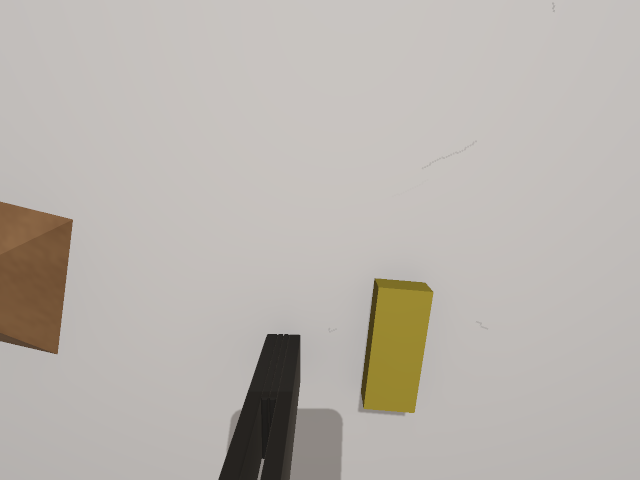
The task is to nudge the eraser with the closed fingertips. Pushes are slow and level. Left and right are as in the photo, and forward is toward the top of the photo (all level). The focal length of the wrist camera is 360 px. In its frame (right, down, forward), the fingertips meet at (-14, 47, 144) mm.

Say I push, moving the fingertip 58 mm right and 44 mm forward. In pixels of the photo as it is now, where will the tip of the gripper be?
(436, 251)

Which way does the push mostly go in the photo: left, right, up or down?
right

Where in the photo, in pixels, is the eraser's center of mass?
(394, 345)

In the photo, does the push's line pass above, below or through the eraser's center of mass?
Above it

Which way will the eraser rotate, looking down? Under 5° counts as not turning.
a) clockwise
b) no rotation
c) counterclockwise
a
